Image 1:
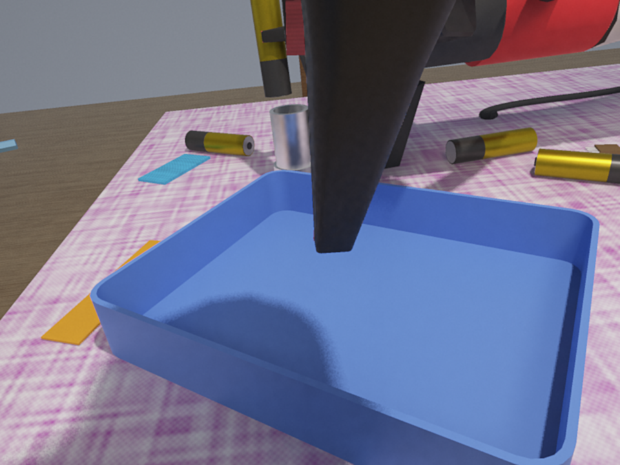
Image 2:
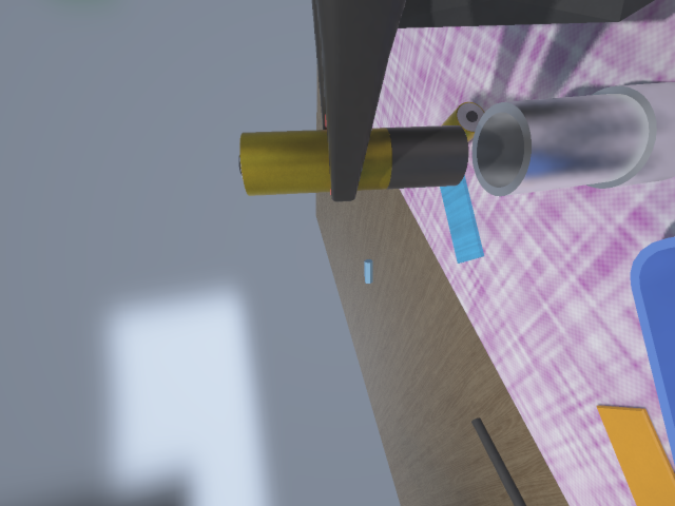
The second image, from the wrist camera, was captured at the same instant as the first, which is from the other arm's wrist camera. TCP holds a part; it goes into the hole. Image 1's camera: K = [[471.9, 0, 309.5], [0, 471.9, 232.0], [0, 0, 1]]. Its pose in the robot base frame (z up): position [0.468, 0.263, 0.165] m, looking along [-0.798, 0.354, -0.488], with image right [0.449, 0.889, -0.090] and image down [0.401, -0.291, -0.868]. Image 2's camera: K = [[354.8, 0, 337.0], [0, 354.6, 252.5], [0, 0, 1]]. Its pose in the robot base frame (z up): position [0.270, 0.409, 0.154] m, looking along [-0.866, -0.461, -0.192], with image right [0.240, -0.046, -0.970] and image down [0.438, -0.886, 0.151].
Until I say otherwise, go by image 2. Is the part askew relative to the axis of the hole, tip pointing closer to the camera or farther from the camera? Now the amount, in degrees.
7° closer
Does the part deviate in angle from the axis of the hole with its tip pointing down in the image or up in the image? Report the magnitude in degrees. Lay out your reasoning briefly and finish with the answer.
Tip at [456, 156]
50 mm back along its center line: [295, 162]
If it were straight, that would be at [297, 173]
The difference has a component of 10.9 px up in the image
At about 3.51 px/mm, that's 10.9 / 3.51 = 3.1 mm
Its rear end leans asin(3.1 / 50) = 4° that way, so its tip points down in the image
=> 4° down
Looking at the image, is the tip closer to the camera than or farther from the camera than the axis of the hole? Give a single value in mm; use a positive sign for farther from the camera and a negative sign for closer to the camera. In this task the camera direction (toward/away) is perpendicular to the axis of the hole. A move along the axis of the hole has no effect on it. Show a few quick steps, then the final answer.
Image 2: tip at [456, 156], hole at [498, 151]
Image 1: tip at [278, 95], hole at [288, 109]
Let g be the gap along the axis, d the offset away from image 2's camera, and s the offset downward in image 2
s ≈ 0.2 mm
In image 2 it looks 12.0 mm out along the axis: 0.8 g + 0.59 d = 12.0
In image 1 it looks -5.9 mm across the axis (right is positive): -0.61 d - 0.79 s = -5.9
Solving: g = 8.1 mm, d = 9.4 mm
=> 9.4
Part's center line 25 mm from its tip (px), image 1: [272, 56]
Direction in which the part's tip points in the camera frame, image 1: [0.12, 0.92, 0.37]
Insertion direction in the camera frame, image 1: [0.09, 0.87, 0.49]
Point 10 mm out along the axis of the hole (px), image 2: [467, 154]
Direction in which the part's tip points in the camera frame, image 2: [0.99, -0.06, 0.09]
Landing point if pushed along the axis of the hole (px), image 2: [478, 153]
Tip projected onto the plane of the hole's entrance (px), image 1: [280, 107]
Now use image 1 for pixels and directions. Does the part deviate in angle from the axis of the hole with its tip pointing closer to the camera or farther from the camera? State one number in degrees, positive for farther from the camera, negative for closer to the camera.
-8
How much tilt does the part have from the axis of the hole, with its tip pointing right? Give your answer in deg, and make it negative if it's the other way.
1
